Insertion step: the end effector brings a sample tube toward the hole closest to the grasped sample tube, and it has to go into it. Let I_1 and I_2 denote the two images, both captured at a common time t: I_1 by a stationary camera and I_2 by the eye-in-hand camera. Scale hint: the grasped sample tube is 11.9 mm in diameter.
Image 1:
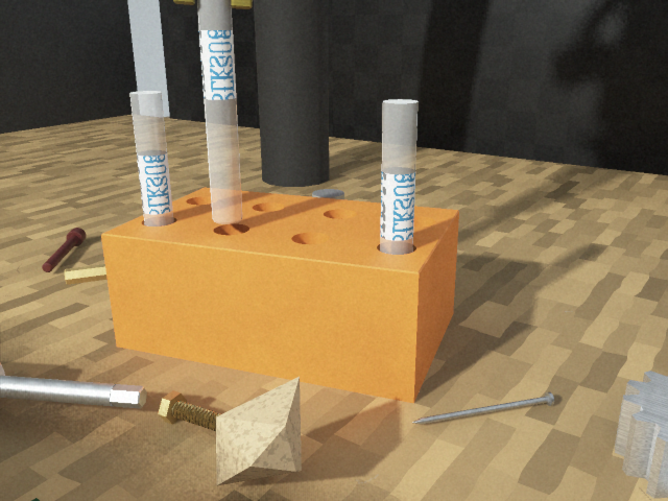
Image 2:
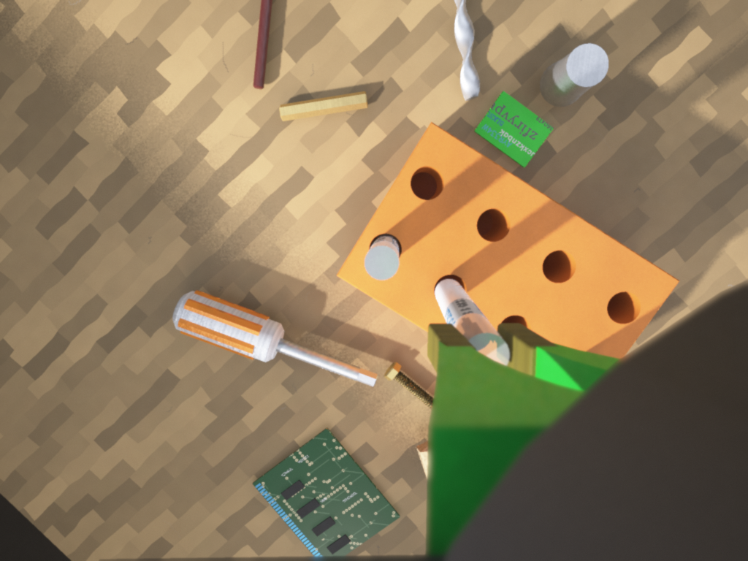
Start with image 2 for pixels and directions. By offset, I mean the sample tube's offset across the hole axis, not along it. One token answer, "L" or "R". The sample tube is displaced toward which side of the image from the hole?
L
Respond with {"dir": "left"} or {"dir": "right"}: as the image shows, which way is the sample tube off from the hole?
{"dir": "left"}
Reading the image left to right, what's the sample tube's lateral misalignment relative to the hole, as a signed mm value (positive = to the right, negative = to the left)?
-1.2 mm
